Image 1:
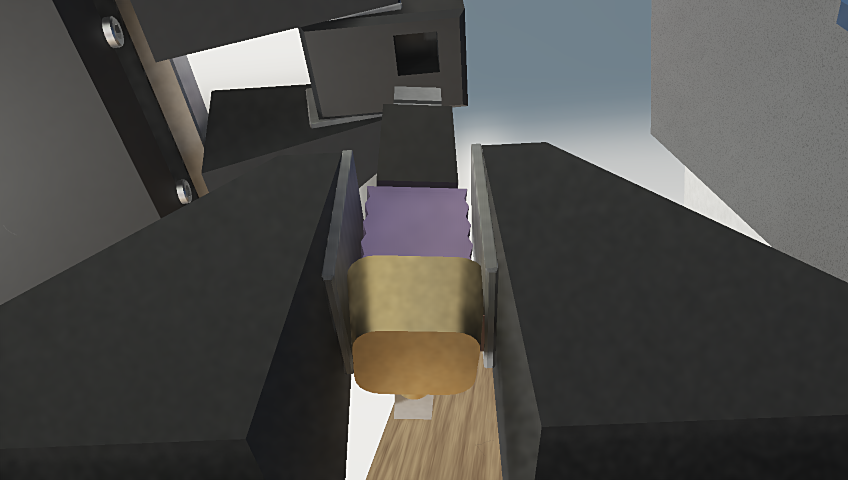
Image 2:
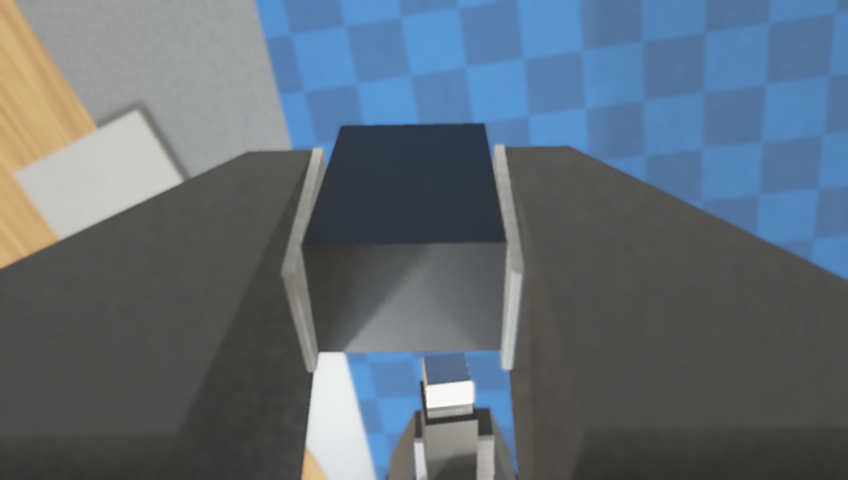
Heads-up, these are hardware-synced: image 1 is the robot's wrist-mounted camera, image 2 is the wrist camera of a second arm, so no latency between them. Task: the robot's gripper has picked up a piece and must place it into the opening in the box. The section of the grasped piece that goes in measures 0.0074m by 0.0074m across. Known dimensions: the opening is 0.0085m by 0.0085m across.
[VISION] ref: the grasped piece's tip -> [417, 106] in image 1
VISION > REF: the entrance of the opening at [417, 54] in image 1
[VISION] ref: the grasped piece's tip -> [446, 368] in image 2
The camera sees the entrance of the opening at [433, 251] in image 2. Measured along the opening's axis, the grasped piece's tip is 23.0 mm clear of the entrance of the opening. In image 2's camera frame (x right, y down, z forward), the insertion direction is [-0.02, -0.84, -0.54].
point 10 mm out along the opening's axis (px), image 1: [419, 78]
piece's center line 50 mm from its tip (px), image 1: [415, 347]
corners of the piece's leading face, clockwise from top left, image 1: [394, 85], [440, 86], [438, 126], [394, 125]
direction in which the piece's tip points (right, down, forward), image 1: [-0.02, -0.66, 0.75]
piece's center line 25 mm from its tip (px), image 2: [449, 468]
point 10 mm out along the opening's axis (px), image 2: [434, 305]
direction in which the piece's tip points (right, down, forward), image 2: [-0.03, -0.86, -0.51]
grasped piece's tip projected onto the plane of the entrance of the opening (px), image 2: [445, 254]
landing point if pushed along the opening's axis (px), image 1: [412, 46]

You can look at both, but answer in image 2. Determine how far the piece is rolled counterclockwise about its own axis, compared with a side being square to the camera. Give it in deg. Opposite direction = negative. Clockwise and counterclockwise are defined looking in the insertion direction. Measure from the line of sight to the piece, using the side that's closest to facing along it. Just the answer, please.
-7

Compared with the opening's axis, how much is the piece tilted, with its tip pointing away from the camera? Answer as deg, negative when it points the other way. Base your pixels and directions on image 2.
2

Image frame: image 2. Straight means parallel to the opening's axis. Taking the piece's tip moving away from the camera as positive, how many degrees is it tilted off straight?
2°

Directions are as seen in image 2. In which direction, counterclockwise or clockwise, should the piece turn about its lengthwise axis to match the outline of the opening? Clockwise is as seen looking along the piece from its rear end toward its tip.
counterclockwise

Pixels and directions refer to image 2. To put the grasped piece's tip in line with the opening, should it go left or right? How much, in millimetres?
left, 1.8 mm

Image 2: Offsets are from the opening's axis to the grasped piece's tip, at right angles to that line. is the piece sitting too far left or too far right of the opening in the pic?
too far right

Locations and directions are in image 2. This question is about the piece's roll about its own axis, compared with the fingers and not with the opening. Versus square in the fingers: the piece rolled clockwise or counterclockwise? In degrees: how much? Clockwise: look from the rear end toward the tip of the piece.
clockwise, 5 degrees

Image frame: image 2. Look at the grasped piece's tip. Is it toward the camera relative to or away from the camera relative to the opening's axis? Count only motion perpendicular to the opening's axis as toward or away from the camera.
toward

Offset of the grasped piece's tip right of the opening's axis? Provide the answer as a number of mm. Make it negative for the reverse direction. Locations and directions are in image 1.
-0.7

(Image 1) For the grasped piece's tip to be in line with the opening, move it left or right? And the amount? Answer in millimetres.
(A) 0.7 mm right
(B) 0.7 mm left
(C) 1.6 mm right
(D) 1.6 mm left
A
